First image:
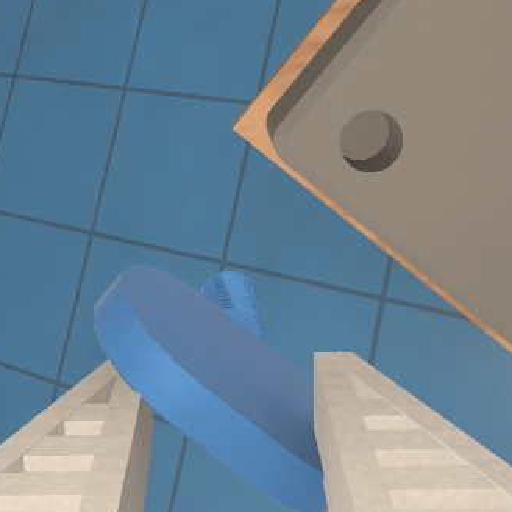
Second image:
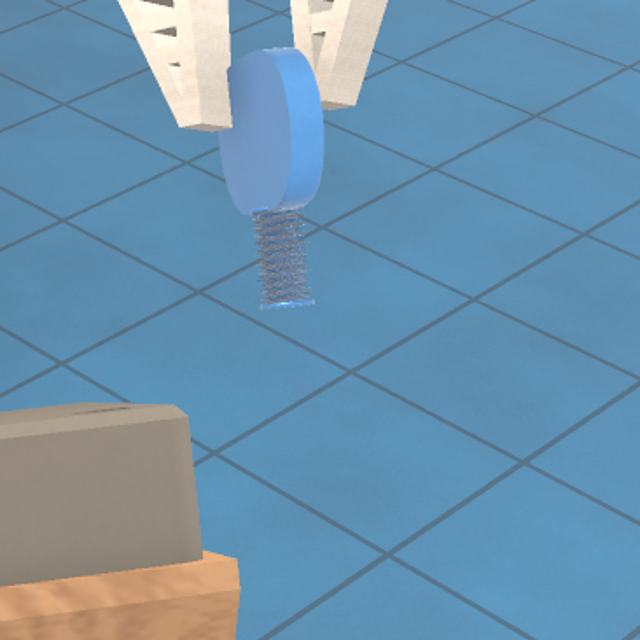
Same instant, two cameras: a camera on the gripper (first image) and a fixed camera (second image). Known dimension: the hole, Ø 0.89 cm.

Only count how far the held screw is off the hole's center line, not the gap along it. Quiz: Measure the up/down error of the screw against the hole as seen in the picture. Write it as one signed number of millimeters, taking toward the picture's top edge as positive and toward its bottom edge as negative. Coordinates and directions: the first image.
-19 mm
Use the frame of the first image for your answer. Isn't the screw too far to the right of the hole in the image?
No
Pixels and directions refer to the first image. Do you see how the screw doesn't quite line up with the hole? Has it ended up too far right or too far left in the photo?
It's ended up too far left.
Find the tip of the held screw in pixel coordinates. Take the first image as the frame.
[228, 298]
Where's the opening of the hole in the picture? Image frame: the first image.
[371, 141]
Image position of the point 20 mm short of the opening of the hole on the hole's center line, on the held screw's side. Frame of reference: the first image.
[402, 168]
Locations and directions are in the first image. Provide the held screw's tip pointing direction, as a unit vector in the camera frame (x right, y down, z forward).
[0.02, -0.19, 0.98]
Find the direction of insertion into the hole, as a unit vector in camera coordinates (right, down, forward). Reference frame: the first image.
[0.02, -0.19, 0.98]
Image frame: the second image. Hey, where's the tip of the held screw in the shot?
[287, 307]
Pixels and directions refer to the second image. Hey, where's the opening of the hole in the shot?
[100, 410]
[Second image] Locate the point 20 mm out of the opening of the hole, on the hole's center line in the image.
[85, 269]
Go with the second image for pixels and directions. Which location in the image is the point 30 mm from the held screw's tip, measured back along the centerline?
[265, 94]
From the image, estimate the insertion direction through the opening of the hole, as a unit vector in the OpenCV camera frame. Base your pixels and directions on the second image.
[0.11, 0.99, 0.03]
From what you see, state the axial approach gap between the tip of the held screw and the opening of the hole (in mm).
12 mm
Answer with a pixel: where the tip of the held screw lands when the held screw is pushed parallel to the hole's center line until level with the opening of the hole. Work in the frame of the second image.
[295, 389]
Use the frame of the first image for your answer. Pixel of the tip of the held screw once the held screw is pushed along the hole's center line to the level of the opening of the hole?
[228, 270]
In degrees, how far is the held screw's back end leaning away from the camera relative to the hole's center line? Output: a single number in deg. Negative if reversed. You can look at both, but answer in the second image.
0
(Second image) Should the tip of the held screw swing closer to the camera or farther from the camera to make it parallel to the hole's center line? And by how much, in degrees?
0°
